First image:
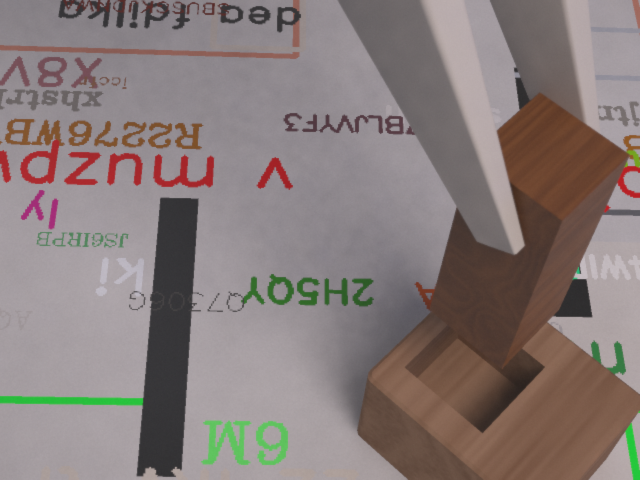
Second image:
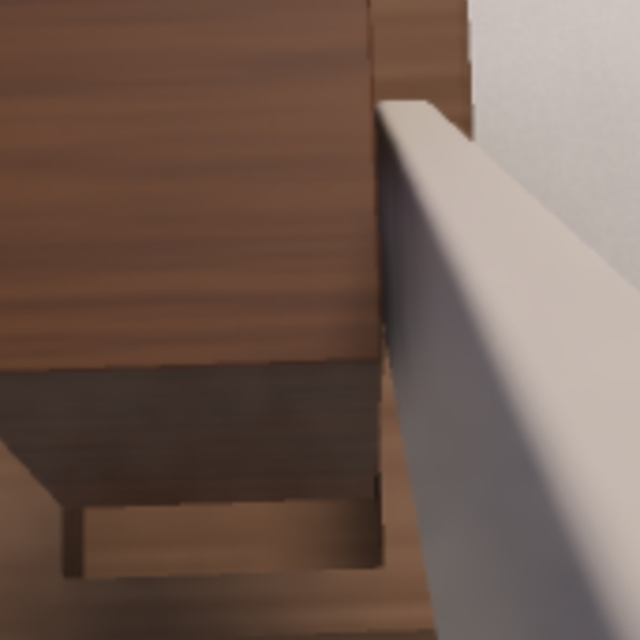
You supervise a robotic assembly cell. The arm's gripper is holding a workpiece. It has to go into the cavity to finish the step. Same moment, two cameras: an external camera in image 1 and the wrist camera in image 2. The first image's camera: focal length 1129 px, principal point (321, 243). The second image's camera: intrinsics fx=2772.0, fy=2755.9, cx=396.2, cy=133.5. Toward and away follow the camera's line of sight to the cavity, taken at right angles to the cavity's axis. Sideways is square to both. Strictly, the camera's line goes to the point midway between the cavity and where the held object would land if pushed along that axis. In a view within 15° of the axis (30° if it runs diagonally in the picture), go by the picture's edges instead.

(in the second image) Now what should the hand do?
It's lined up and straight, so slide it straight in.
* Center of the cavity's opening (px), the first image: (475, 367)
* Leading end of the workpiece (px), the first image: (494, 310)
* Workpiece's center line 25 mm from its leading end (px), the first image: (511, 261)
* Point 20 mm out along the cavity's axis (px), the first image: (486, 335)
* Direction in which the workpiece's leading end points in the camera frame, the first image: [-0.05, 0.54, 0.84]
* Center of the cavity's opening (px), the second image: (220, 414)
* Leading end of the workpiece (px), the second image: (215, 351)
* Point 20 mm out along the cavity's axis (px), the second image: (209, 383)
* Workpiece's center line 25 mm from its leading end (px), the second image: (199, 296)
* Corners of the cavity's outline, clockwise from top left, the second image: (60, 265), (373, 255), (384, 568), (62, 579)
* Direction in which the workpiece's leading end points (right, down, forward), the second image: [-0.02, 0.24, 0.97]
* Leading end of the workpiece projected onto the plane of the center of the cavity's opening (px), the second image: (234, 413)
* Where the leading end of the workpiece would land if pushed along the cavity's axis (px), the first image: (472, 370)
